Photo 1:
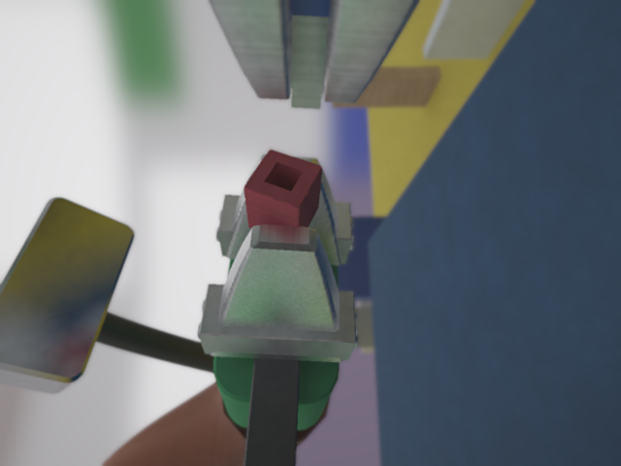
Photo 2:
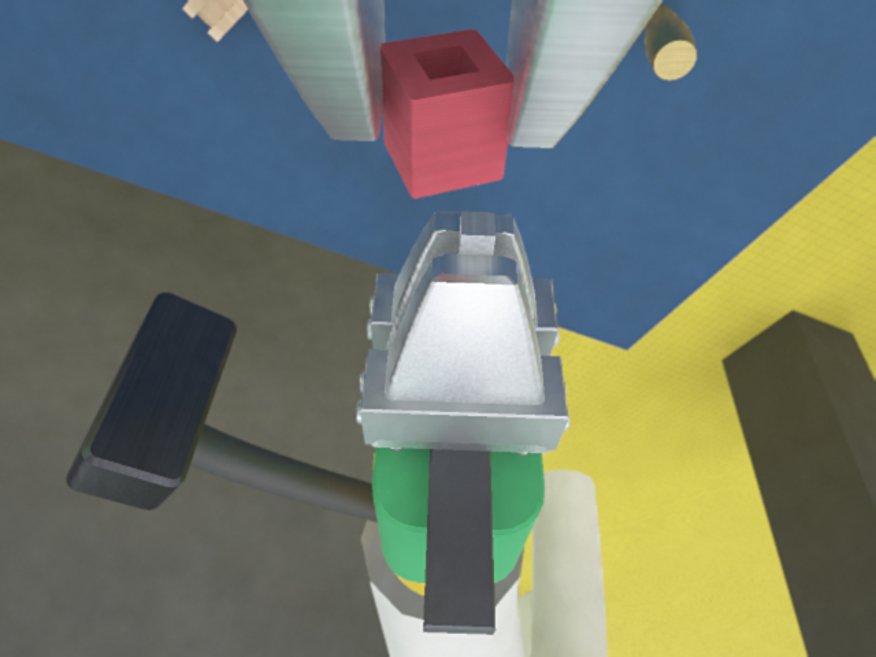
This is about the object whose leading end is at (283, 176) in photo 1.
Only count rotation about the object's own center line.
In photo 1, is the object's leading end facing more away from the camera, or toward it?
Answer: toward
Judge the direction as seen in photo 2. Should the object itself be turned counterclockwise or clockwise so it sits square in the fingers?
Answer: clockwise
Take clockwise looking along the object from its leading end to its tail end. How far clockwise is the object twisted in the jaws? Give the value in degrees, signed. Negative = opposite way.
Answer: 22
